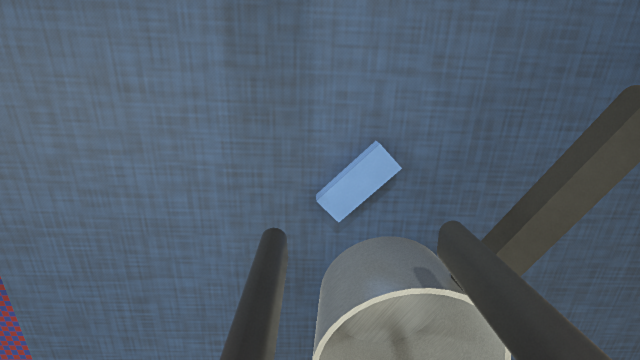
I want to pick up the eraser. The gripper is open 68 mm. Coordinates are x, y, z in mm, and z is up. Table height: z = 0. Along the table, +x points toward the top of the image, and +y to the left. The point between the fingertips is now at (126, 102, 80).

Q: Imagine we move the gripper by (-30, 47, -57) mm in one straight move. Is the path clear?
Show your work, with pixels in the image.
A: Path of the gripper's tip: (363, 244) to (276, 239)
Height above the table: 80 mm to 23 mm
Nothing is in the way.
Answer: Yes.
